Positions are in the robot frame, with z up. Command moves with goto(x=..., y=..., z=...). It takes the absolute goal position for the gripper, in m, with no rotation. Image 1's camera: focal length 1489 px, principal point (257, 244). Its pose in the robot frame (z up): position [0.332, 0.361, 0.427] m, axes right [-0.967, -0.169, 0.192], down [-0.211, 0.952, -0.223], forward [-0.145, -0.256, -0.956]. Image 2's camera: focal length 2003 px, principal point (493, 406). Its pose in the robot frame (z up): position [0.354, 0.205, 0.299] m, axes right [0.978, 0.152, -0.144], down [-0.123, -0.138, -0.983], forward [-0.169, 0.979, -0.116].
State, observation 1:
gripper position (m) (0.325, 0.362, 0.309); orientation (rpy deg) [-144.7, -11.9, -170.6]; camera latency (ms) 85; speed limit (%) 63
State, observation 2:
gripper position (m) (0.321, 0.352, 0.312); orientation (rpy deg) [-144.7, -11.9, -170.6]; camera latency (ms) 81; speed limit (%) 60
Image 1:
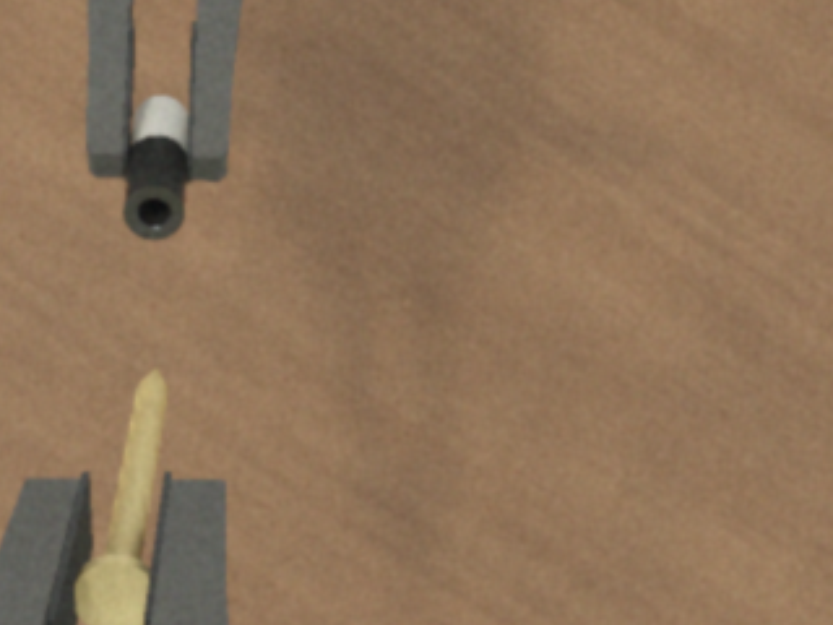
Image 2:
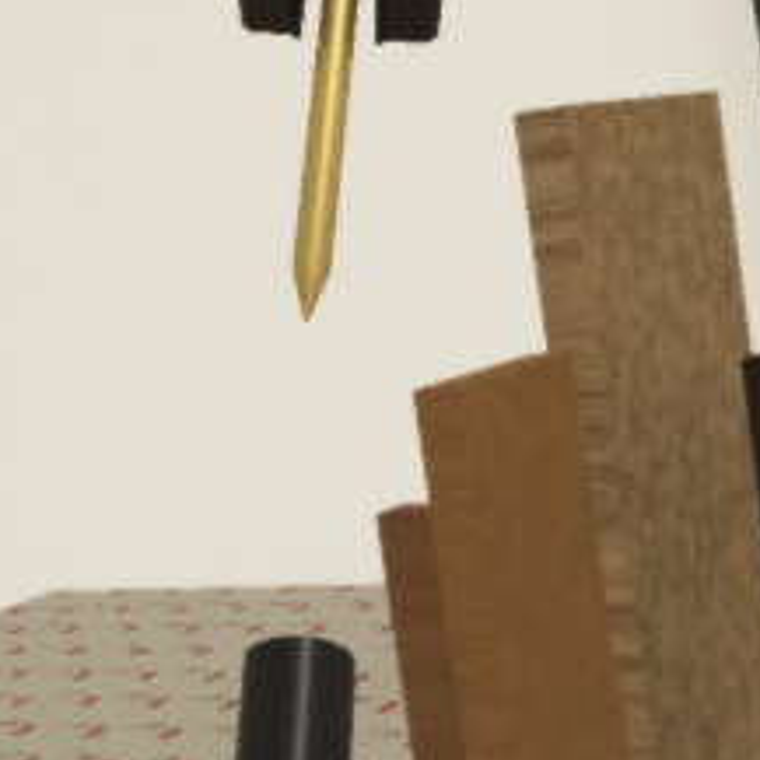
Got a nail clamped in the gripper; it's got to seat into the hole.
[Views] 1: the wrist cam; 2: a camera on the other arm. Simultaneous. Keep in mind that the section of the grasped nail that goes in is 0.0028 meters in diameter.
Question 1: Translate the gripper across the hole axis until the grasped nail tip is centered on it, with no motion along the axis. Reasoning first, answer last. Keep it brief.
Now at (0.321, 0.352, 0.312)
Move by (0.002, -0.001, 0.001)
x: 0.321 + 0.002 = 0.323
y: 0.352 - 0.001 = 0.351
z: 0.312 + 0.001 = 0.313
Answer: goto(x=0.323, y=0.351, z=0.313)
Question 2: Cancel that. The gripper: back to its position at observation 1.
goto(x=0.325, y=0.362, z=0.309)
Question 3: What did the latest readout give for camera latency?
81 ms
